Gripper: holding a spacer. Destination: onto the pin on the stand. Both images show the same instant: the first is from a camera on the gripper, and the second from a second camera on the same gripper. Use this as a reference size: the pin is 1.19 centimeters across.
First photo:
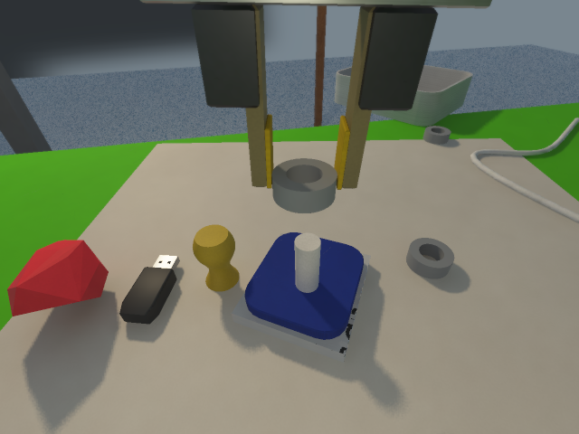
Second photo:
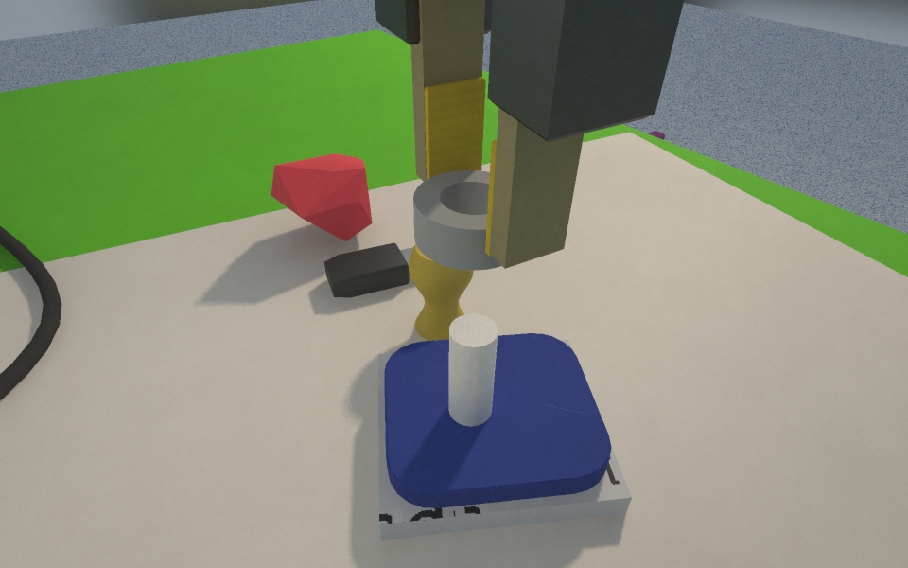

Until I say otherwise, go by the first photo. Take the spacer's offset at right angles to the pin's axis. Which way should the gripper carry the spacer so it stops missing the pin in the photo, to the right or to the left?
It should carry it to the right.
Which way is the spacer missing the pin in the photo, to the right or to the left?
It's missing it to the left.
